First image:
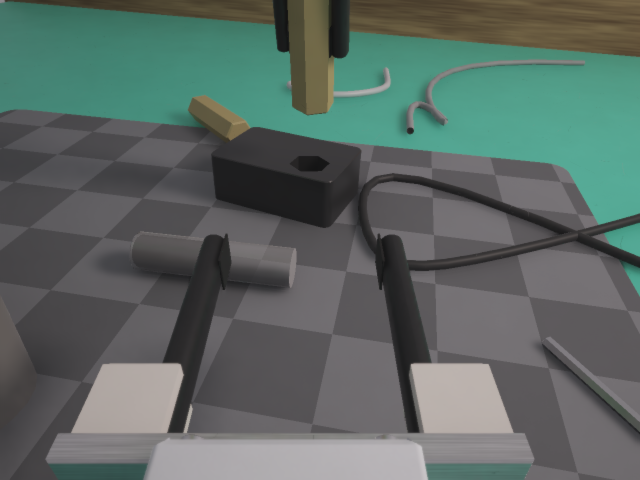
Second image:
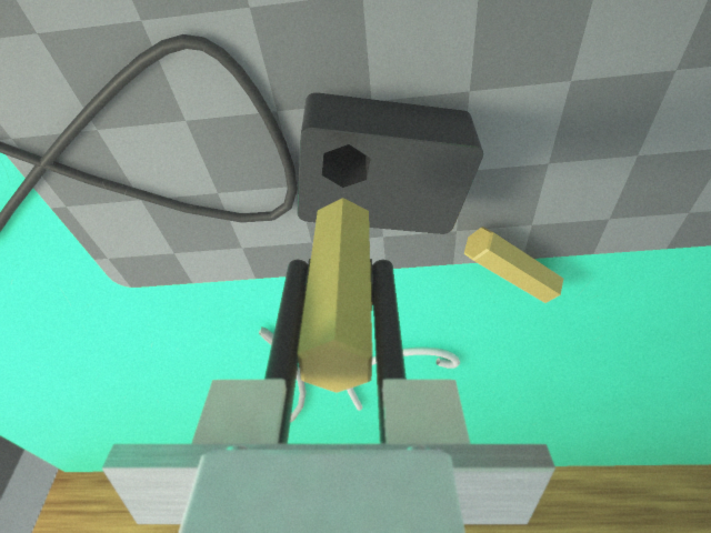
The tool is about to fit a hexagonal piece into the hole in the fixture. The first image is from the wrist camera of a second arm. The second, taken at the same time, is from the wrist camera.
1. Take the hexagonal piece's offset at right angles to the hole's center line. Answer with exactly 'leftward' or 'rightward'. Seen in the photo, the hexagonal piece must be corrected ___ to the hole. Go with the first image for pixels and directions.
leftward
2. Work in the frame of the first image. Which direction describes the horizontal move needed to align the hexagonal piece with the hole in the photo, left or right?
Left
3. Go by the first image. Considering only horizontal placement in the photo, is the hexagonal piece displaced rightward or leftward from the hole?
It's displaced rightward.
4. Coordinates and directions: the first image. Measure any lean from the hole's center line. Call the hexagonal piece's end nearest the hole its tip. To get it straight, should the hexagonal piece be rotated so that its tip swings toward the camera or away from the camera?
Toward the camera
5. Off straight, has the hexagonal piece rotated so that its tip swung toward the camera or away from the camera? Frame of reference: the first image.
Away from the camera
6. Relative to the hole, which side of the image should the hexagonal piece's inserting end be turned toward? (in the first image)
Left
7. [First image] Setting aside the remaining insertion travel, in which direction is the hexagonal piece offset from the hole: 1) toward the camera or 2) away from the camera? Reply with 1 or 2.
2
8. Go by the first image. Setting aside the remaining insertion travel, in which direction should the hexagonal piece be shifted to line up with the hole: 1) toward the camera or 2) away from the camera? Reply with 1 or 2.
1
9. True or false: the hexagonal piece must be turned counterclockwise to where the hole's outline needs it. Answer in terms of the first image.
False
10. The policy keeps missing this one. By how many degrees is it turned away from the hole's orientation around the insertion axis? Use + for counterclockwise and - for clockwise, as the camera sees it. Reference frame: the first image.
7°
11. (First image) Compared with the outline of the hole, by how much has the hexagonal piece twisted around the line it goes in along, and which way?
Anticlockwise, 7°.
